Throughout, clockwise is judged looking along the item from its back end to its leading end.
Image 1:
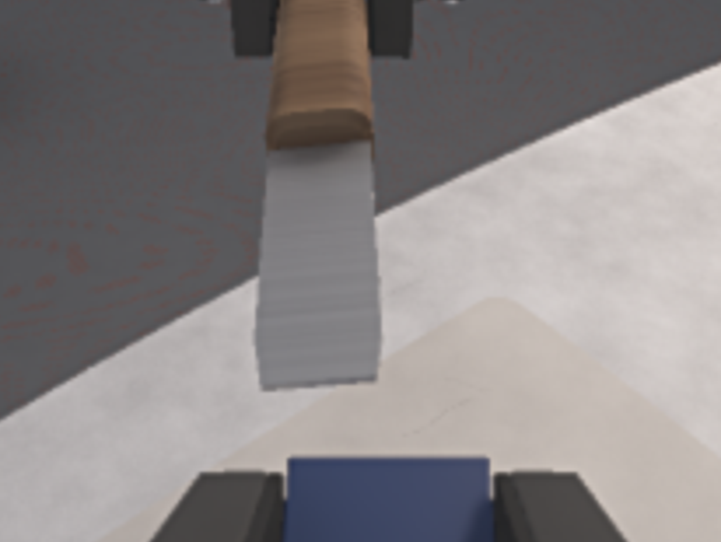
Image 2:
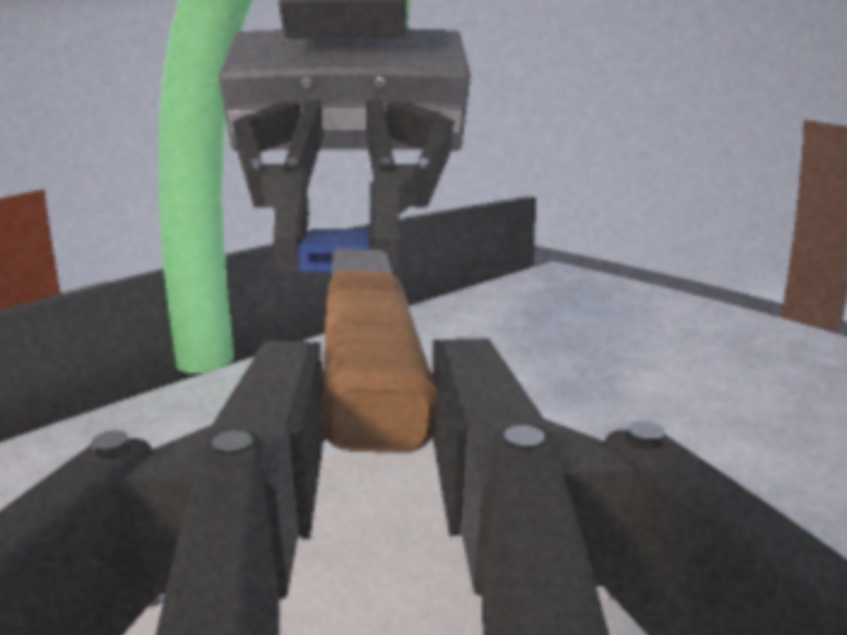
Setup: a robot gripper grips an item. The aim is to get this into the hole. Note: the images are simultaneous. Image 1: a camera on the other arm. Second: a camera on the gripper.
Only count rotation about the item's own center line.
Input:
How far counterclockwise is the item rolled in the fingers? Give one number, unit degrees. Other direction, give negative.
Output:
-5

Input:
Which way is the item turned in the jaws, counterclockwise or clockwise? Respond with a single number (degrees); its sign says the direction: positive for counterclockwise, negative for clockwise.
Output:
-5
